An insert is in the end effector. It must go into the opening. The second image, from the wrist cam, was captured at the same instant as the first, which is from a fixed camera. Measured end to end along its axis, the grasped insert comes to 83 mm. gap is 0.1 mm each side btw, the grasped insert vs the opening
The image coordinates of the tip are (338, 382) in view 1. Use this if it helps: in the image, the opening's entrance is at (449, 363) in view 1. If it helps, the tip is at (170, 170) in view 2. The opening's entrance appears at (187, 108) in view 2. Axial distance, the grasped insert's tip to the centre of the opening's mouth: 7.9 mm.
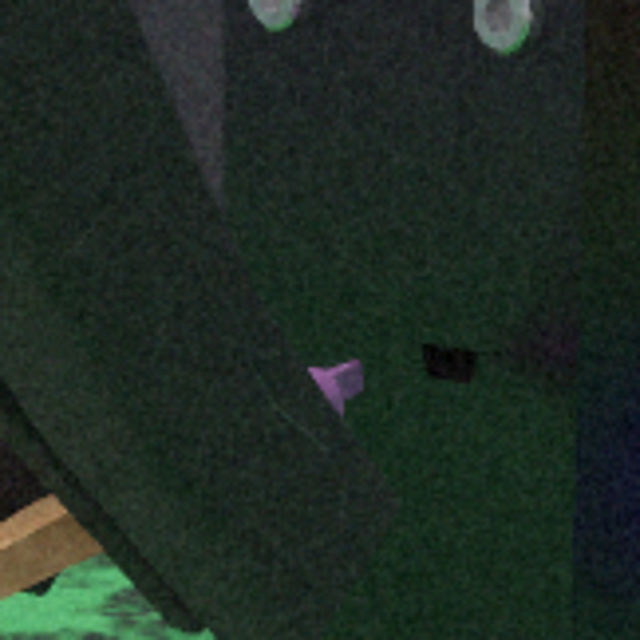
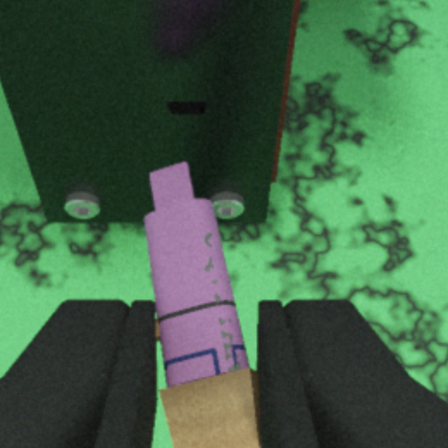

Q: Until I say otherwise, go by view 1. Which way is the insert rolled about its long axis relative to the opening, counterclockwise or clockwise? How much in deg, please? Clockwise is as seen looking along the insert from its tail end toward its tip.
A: Counterclockwise, 21°
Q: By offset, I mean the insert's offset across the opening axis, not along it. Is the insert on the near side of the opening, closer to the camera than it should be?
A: No
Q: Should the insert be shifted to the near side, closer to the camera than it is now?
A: Yes
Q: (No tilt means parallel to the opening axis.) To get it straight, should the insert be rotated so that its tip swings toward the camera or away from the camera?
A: Toward the camera
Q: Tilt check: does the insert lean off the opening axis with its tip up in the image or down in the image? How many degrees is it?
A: Up, 11°
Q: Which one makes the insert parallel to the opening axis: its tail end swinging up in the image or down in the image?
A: Up
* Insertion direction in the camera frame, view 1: [0.72, -0.19, 0.66]
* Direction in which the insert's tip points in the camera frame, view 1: [0.58, -0.37, 0.73]
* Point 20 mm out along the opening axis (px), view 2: (185, 270)
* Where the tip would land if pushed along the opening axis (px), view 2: (171, 110)
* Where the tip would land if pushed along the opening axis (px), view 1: (428, 365)
